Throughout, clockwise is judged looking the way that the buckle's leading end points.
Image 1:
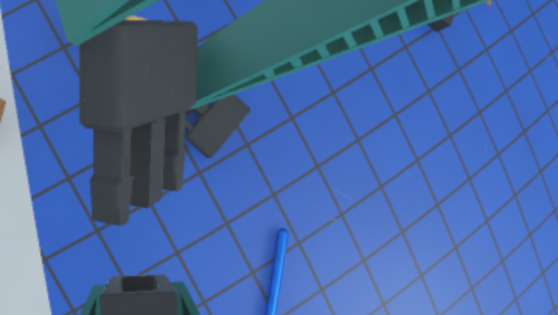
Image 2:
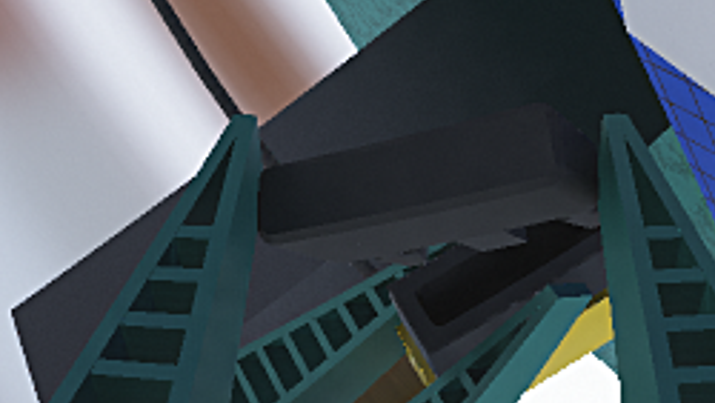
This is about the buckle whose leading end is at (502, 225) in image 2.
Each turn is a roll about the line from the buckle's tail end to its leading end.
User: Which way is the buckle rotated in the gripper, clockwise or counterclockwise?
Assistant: counterclockwise
